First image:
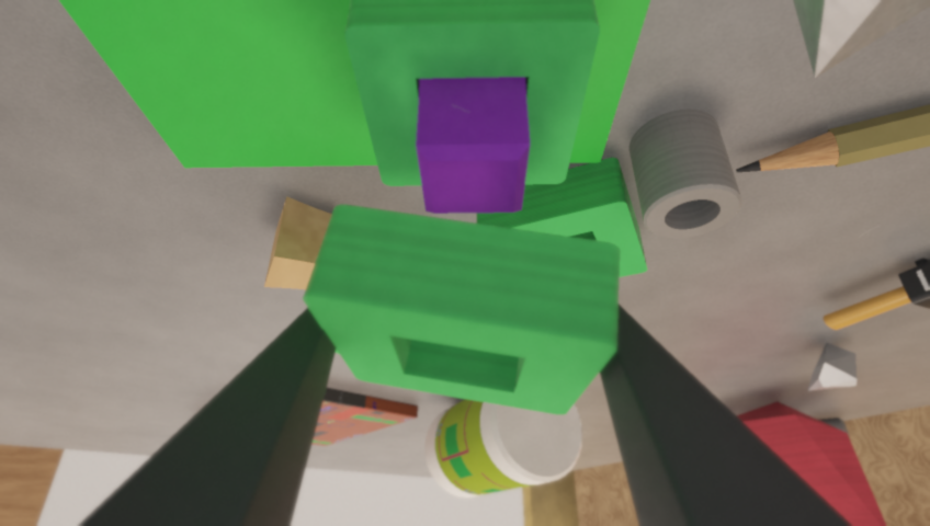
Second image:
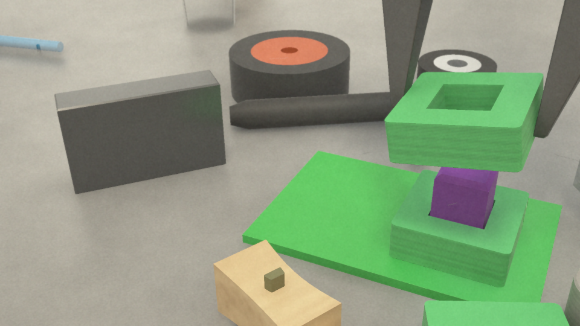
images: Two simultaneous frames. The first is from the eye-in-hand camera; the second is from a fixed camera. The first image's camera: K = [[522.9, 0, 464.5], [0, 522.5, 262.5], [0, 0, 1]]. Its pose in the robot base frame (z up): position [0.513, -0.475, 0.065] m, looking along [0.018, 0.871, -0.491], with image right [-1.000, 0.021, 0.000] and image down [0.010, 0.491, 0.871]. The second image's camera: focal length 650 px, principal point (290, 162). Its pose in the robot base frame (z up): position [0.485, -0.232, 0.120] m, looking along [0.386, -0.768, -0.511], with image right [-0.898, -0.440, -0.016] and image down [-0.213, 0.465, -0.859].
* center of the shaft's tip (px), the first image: (473, 188)
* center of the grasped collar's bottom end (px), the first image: (472, 285)
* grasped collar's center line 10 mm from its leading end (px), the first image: (461, 346)
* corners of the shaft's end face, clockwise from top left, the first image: (427, 161), (518, 160), (513, 212), (434, 213)
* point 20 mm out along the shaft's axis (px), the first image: (474, 305)
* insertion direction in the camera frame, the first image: [0.00, -0.87, 0.49]
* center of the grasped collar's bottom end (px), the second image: (468, 137)
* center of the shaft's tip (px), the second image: (468, 168)
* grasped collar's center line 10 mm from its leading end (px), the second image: (466, 106)
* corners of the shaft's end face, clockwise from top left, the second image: (452, 154), (494, 162), (485, 183), (441, 173)
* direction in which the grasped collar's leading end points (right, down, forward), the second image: [0.18, 0.87, 0.45]
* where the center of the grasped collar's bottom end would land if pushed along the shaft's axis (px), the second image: (462, 177)
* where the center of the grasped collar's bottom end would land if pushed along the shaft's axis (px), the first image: (472, 211)

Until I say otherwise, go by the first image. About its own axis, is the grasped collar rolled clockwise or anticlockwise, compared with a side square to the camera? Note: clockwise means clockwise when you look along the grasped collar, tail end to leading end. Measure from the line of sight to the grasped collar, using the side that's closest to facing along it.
anticlockwise

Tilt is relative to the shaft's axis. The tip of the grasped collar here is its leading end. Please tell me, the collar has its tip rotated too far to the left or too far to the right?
Too far to the right.

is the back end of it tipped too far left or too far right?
left

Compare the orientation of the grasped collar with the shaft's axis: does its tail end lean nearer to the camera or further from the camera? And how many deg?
further, 1°

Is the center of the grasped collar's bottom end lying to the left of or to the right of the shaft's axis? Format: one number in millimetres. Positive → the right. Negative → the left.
-0.2

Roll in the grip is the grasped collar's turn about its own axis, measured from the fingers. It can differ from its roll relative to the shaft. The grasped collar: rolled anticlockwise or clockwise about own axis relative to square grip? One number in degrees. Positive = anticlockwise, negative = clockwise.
0

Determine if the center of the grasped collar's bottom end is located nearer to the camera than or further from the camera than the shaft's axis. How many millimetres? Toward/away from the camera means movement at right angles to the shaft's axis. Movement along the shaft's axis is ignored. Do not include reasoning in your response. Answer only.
further, 6.2 mm

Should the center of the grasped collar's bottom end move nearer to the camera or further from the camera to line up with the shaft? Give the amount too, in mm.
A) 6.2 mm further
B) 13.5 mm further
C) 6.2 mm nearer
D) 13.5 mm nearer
C

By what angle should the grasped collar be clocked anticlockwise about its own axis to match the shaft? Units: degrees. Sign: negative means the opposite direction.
1

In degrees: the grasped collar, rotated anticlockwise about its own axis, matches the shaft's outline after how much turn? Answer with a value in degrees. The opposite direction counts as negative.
1
